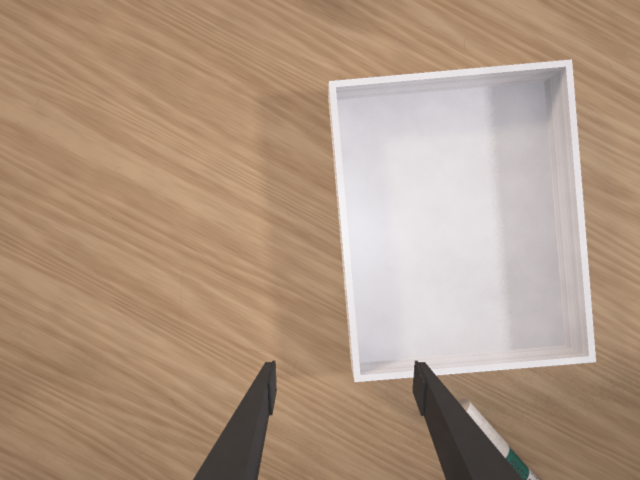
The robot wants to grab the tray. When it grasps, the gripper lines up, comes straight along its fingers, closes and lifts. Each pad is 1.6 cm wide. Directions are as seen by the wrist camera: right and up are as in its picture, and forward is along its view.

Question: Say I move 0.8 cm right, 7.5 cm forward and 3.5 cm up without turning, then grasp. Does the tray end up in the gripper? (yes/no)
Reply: yes
